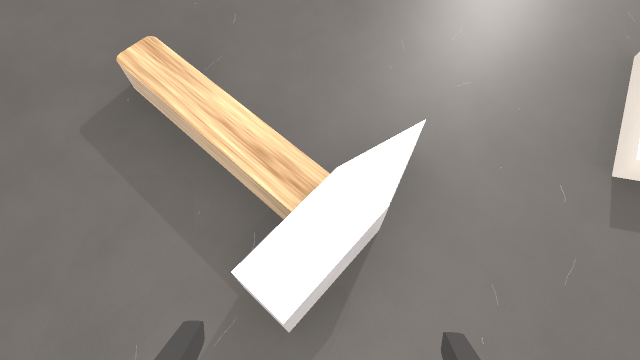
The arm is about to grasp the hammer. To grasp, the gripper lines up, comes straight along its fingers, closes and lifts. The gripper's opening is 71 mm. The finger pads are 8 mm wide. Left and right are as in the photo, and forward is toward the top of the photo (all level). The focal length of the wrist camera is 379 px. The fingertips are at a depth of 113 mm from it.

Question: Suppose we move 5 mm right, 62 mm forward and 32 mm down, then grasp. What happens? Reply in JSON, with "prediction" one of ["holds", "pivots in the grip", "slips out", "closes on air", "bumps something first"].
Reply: {"prediction": "slips out"}
